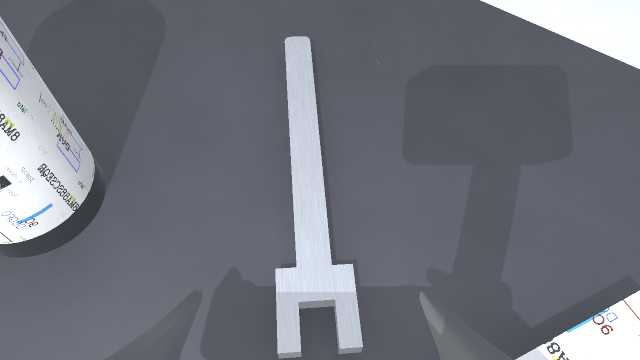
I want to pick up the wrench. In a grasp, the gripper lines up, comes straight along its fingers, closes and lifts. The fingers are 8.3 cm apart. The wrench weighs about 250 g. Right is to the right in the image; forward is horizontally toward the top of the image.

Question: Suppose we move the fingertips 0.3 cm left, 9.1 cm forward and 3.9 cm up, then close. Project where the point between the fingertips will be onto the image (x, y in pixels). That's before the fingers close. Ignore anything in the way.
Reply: [307, 52]

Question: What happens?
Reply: The fingers miss it, and close on air.

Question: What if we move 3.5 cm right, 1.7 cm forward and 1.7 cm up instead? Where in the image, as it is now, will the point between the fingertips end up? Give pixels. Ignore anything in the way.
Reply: [406, 235]

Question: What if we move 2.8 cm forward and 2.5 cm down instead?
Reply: [311, 255]

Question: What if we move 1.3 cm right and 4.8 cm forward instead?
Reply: [342, 189]

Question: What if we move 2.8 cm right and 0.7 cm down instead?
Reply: [381, 301]

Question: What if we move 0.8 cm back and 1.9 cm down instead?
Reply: [311, 330]

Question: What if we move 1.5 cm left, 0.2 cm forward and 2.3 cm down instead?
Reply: [276, 308]
